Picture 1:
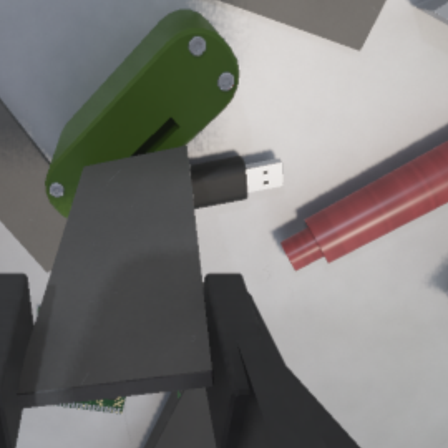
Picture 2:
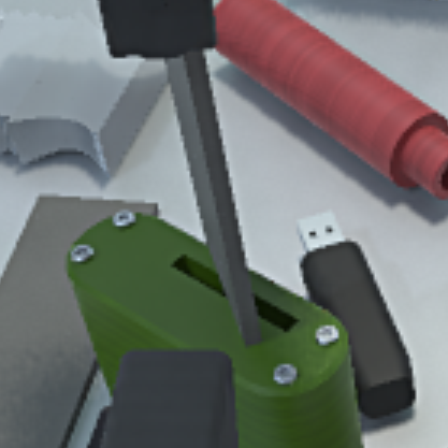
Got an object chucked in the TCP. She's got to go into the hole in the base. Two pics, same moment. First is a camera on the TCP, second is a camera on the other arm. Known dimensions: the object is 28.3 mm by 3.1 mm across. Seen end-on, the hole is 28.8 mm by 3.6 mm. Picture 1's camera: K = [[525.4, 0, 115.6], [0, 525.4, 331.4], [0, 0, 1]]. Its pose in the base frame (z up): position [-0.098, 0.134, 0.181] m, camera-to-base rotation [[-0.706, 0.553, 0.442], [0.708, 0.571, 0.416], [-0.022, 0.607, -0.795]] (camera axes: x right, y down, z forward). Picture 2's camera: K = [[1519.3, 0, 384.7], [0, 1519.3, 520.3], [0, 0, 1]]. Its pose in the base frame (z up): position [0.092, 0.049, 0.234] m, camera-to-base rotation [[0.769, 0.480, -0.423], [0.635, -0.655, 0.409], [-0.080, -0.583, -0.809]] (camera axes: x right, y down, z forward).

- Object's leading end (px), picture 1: (135, 161)
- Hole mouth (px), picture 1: (135, 160)
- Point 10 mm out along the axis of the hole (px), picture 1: (135, 174)
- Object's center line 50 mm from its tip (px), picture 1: (125, 254)
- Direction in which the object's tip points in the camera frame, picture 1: [0.07, -0.62, 0.78]
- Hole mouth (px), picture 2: (233, 292)
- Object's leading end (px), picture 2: (232, 288)
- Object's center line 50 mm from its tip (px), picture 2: (185, 67)
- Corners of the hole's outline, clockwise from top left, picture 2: (170, 265), (183, 253), (299, 320), (286, 332)
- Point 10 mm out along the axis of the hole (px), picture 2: (224, 251)
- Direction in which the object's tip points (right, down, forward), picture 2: [0.06, 0.55, 0.83]
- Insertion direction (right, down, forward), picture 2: [0.08, 0.58, 0.81]
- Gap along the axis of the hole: 1 mm
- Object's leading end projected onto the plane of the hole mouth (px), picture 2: (233, 292)
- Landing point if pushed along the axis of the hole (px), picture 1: (135, 160)

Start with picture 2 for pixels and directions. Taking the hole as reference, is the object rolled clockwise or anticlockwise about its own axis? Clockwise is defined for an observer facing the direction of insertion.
Clockwise

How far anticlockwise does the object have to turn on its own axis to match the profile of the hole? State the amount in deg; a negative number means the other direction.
32

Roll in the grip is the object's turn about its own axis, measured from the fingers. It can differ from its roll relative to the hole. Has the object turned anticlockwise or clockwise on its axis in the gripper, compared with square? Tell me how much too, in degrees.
Anticlockwise, 13 degrees

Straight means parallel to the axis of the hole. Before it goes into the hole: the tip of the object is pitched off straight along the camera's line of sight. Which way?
Away from the lens

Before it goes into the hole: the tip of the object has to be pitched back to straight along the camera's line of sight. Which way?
Toward the lens
